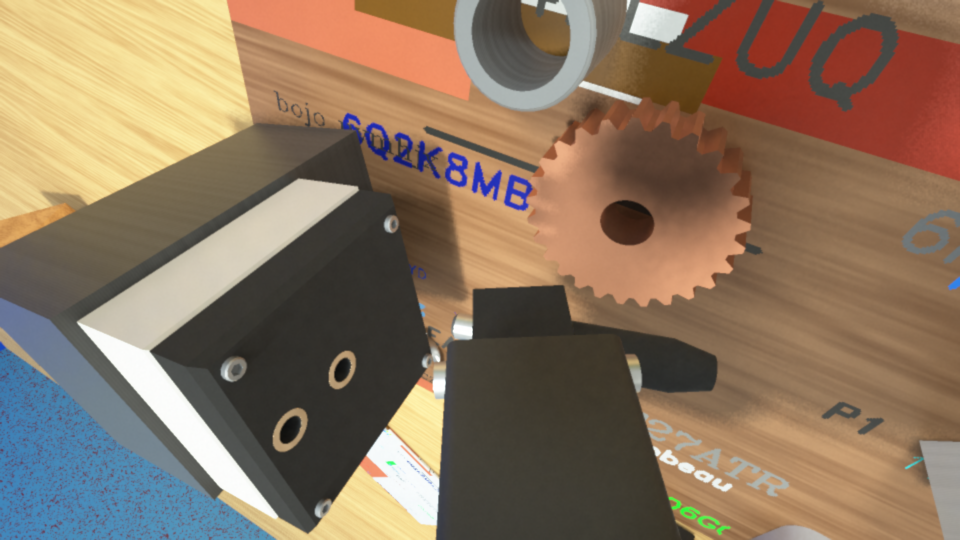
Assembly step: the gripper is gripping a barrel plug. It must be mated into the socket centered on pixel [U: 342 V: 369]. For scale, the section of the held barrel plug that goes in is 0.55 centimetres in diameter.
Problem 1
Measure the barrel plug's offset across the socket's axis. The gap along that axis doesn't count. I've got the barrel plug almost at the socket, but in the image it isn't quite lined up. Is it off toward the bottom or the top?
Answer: top
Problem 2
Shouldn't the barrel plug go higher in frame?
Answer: No
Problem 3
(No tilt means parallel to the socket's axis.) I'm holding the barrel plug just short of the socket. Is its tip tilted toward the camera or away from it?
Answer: Toward the camera.
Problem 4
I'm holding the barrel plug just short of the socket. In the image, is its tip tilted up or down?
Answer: Down
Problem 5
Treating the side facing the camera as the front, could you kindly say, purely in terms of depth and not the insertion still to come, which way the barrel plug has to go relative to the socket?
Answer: Toward the back
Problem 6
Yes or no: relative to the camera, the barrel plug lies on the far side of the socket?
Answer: No
